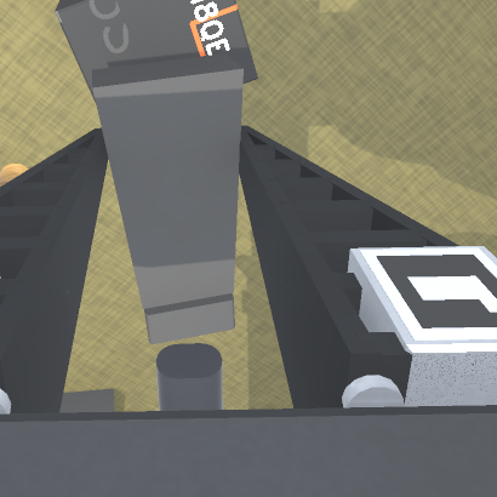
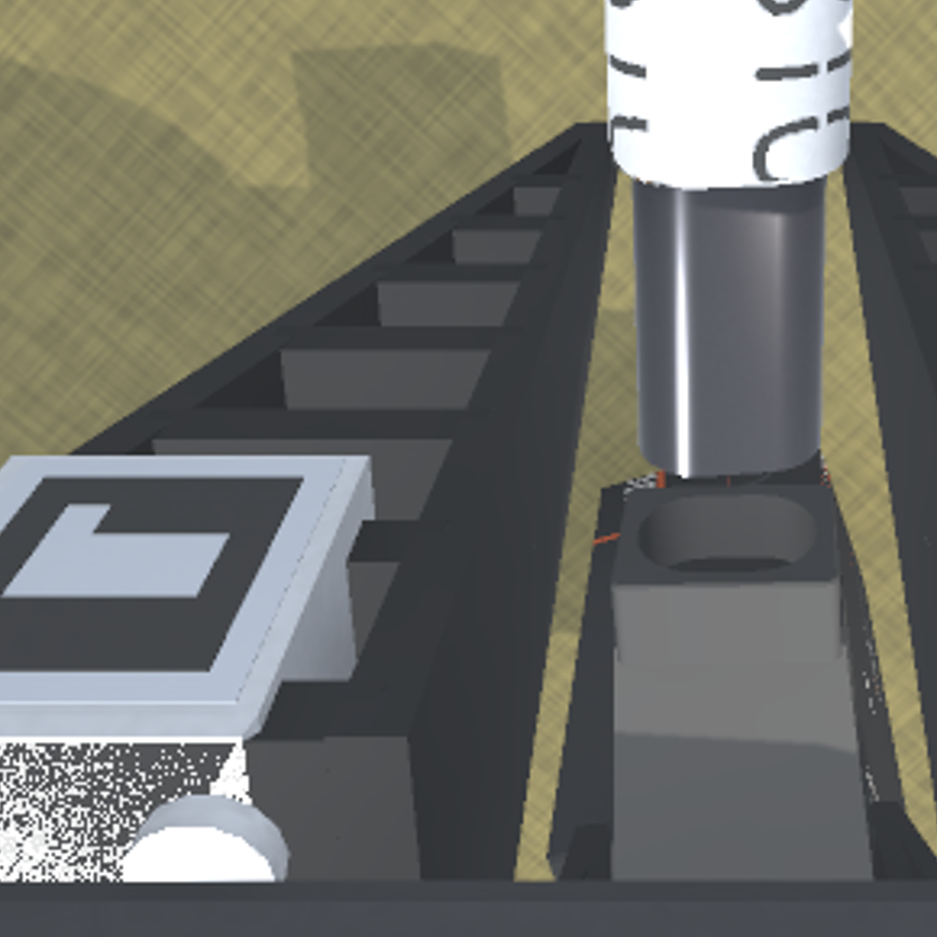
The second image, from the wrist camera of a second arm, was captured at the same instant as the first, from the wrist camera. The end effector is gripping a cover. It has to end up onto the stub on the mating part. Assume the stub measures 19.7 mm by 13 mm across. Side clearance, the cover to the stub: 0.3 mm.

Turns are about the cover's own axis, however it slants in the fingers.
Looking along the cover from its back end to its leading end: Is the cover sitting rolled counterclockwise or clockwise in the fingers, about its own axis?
counterclockwise

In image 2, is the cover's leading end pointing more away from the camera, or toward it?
toward

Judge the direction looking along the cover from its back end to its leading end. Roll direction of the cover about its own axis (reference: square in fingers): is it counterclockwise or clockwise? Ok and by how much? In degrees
8.5° counterclockwise
